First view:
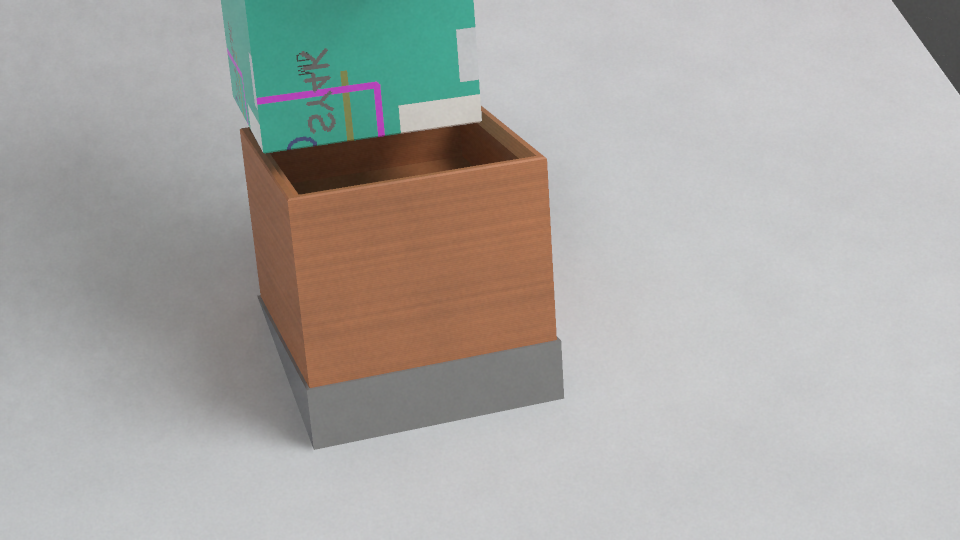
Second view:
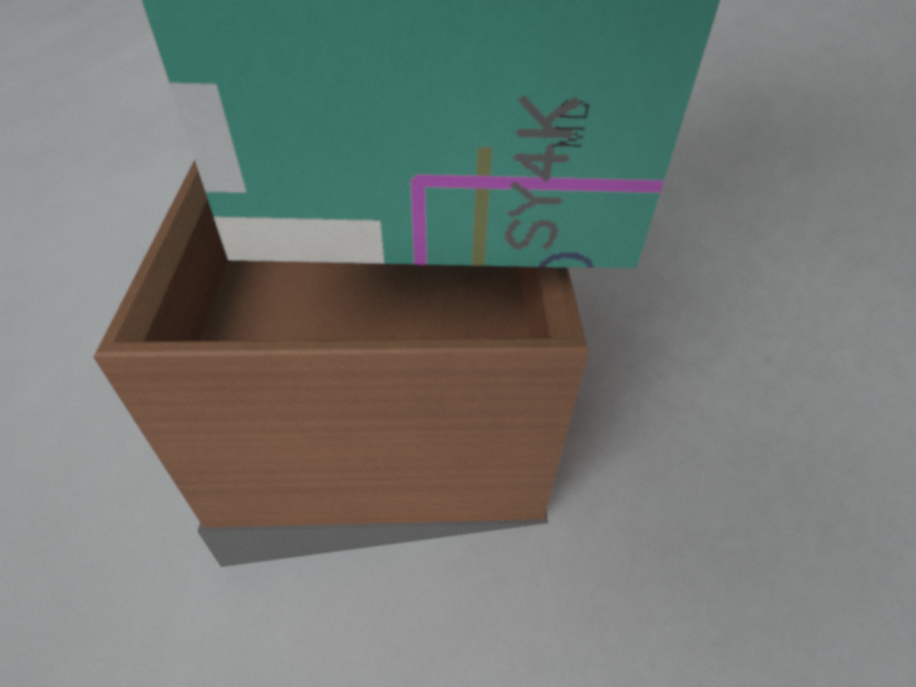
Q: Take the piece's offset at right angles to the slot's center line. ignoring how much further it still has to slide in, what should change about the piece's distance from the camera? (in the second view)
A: make it closer

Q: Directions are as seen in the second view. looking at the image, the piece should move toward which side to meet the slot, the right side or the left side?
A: the left side

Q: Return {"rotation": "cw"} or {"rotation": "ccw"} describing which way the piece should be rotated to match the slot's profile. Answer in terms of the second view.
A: {"rotation": "ccw"}

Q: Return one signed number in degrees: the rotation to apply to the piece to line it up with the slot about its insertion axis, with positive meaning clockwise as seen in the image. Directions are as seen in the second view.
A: -2
